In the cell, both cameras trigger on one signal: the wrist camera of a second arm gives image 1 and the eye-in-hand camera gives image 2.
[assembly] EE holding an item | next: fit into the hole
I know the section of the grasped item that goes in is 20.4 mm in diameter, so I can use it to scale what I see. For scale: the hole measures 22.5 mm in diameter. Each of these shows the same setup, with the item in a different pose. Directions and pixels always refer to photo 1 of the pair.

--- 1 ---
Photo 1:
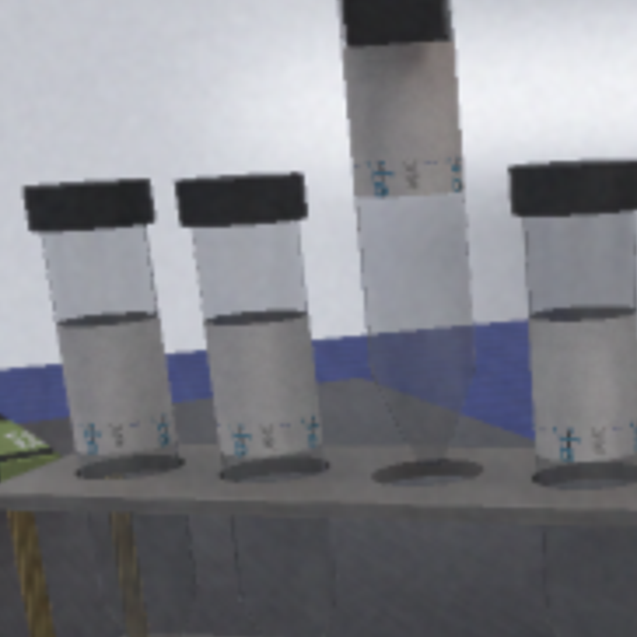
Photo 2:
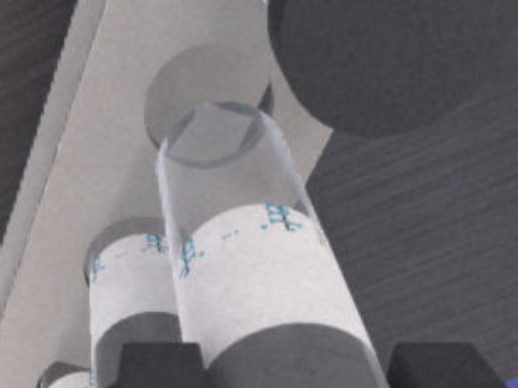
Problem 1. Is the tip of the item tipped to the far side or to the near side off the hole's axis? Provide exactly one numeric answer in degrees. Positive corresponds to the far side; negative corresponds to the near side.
0

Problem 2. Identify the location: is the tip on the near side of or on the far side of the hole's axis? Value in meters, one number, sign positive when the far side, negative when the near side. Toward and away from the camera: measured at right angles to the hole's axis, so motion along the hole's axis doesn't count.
0.000
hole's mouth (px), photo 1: (427, 472)
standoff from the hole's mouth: 0.002 m

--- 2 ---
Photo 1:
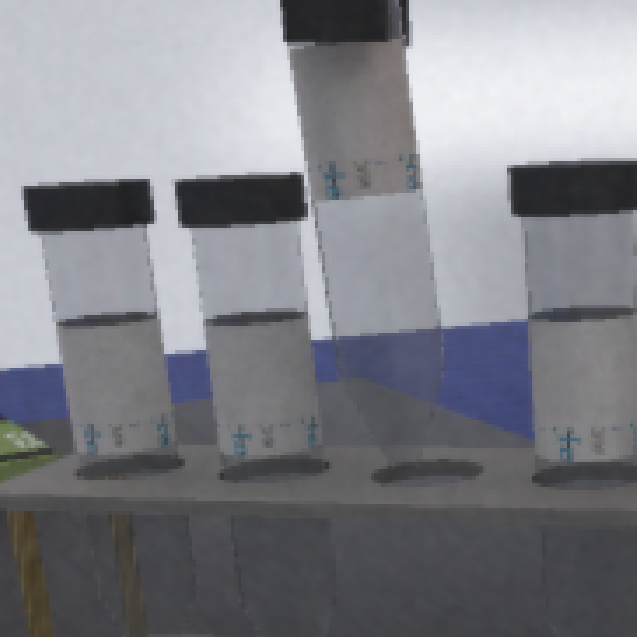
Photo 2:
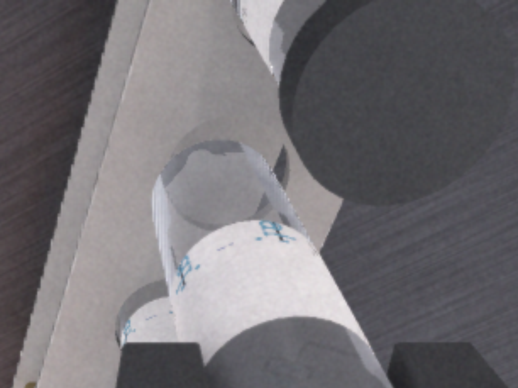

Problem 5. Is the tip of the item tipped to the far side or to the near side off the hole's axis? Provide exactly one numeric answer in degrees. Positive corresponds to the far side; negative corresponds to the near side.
-1

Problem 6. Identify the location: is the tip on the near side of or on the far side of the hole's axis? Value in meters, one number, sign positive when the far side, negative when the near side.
-0.005
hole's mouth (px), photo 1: (427, 472)
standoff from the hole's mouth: 0.002 m

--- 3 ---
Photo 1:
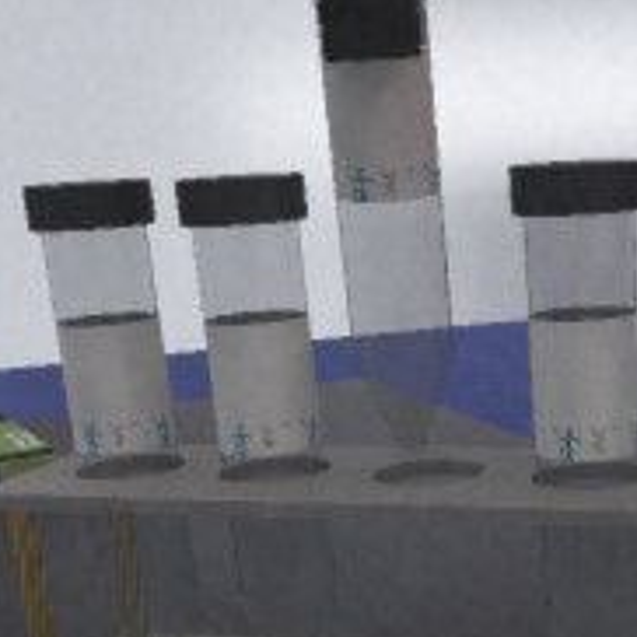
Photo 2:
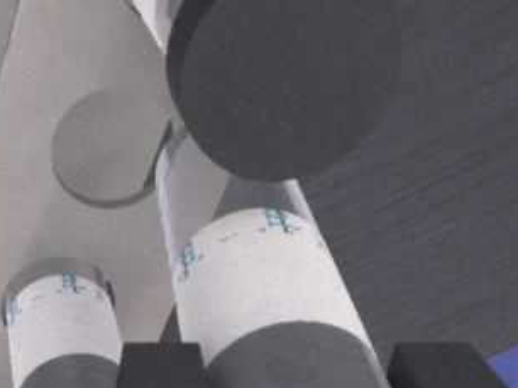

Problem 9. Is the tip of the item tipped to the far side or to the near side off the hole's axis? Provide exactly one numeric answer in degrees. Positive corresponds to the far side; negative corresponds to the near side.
6

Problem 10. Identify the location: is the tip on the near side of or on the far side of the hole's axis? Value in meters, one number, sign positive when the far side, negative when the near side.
0.016
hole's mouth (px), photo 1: (427, 472)
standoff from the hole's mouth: 0.002 m

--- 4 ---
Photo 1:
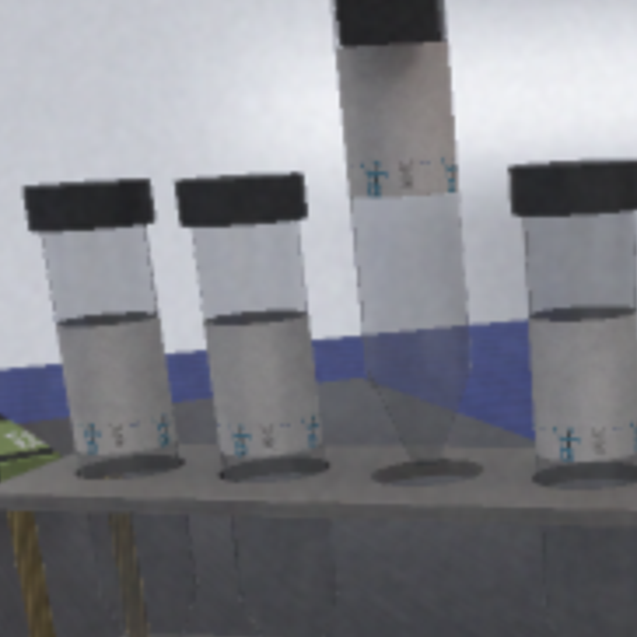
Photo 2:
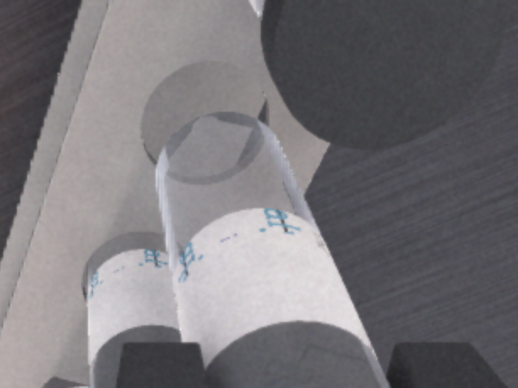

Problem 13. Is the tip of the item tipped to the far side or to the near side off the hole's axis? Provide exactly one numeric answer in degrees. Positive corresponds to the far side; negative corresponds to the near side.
0

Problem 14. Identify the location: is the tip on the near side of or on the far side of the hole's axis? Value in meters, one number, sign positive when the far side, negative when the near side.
0.000
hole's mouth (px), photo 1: (427, 472)
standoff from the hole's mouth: 0.002 m

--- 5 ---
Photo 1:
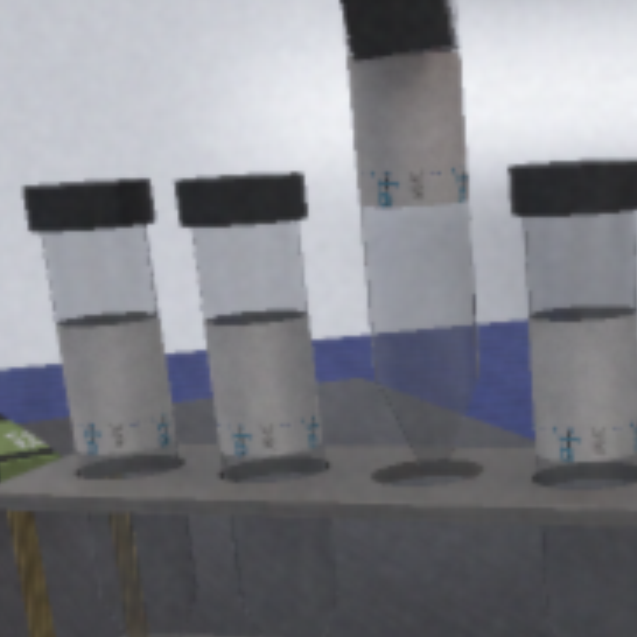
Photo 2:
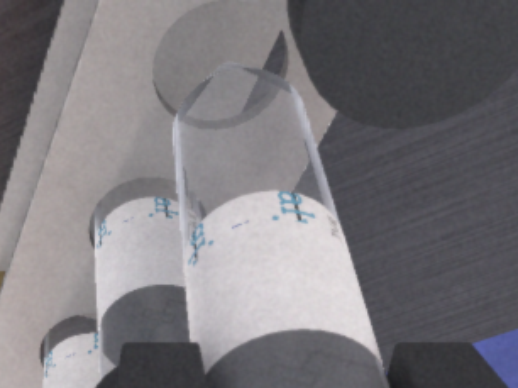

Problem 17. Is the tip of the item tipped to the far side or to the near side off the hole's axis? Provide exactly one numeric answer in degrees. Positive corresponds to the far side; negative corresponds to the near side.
2

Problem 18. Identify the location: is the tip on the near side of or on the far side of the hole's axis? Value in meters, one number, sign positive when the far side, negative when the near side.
0.001
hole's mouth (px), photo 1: (427, 472)
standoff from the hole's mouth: 0.000 m

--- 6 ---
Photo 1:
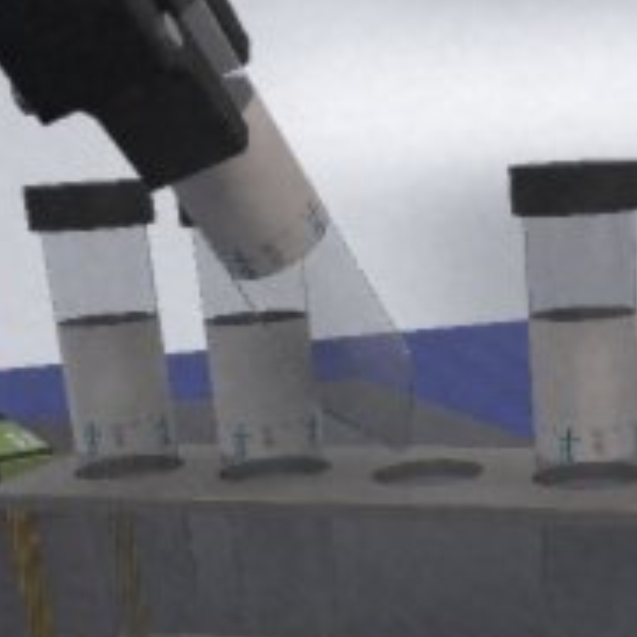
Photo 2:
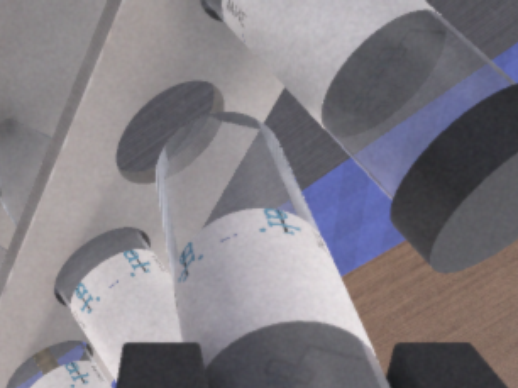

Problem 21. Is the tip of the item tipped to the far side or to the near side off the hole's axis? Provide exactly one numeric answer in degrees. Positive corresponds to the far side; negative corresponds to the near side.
28

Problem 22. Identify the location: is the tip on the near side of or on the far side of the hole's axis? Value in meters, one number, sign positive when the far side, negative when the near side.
0.003
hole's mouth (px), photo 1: (427, 472)
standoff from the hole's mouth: 0.005 m
